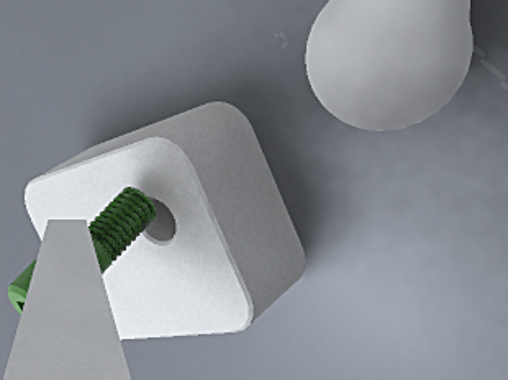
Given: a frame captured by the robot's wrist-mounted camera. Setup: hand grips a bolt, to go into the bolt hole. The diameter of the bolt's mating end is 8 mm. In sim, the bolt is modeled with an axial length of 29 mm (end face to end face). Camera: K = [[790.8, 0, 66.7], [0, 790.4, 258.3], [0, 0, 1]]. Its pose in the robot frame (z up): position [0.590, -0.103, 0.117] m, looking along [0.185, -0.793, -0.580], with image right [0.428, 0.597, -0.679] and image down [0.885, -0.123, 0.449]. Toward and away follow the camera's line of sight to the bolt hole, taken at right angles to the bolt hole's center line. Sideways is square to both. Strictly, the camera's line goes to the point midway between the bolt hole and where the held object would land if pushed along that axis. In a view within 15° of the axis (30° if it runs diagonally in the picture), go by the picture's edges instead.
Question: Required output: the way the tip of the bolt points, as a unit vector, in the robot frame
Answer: [-0.26, 0.21, -0.94]
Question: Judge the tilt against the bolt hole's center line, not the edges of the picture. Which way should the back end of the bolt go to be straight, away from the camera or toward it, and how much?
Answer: Toward the camera, 16 degrees.
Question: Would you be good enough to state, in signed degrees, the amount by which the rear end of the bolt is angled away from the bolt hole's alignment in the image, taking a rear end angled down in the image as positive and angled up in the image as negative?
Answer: +11°
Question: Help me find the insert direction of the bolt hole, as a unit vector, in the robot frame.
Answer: [0.00, 0.00, -1.00]
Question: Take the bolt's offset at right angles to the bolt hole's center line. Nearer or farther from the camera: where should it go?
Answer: farther
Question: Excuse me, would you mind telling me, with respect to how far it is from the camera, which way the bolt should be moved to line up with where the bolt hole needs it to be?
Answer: Farther from the camera
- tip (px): (140, 202)
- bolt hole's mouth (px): (155, 221)
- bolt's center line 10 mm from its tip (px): (104, 239)
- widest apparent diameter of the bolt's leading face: 43 px
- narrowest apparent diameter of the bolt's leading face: 19 px
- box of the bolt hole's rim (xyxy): [136, 199, 174, 243]
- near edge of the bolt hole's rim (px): (169, 212)
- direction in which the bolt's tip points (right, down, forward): [0.66, -0.68, 0.33]
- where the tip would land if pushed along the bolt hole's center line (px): (148, 197)
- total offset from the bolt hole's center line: 4.8 mm
